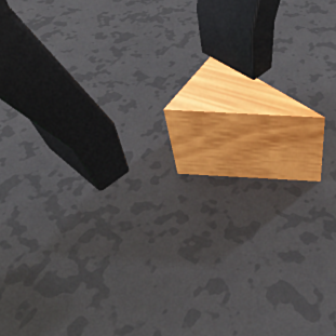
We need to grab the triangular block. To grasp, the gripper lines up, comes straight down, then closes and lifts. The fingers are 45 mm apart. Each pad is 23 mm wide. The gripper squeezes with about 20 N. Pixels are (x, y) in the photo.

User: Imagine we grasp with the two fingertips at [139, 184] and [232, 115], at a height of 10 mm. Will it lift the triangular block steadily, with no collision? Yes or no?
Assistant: No
